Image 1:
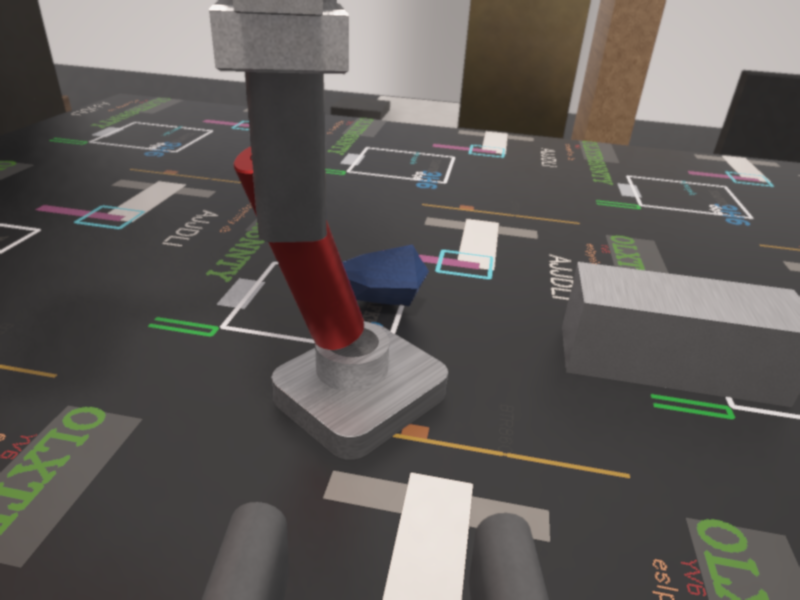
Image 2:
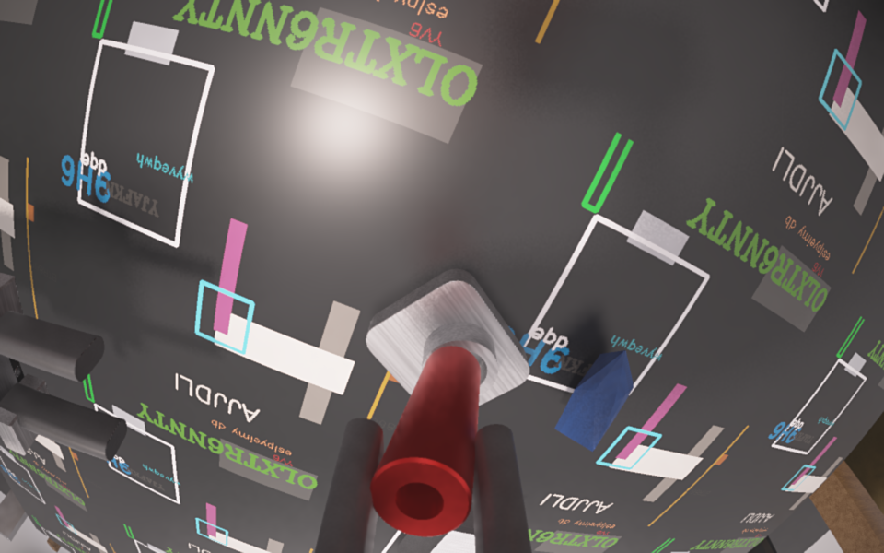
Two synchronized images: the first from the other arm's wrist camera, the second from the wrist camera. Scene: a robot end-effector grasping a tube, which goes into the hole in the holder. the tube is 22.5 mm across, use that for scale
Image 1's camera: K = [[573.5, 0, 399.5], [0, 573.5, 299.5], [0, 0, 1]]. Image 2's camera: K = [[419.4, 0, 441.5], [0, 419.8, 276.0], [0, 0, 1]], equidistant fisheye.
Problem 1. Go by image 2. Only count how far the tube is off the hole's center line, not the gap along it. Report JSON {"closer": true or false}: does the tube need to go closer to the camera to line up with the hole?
{"closer": false}
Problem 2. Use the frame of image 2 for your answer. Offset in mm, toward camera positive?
7 mm
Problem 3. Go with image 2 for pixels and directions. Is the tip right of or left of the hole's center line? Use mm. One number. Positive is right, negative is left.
-3
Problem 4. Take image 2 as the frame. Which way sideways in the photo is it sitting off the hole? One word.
left
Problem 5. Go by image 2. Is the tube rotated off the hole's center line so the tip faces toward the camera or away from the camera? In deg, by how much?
away, 18°
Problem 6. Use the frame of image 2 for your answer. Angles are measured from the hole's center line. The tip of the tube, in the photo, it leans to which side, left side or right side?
right
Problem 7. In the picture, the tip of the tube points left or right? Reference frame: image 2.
right
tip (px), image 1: (338, 330)
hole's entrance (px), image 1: (352, 341)
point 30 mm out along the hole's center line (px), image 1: (353, 281)
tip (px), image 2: (452, 372)
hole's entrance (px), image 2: (460, 372)
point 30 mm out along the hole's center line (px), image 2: (462, 421)
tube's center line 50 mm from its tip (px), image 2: (437, 432)
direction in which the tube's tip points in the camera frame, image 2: [0.11, -0.12, 0.99]
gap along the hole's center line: 9 mm
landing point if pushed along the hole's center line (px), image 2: (452, 359)
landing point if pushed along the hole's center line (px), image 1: (338, 347)
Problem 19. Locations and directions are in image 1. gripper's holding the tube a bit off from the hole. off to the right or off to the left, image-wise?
to the left
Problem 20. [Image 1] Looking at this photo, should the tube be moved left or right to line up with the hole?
It should be moved right.
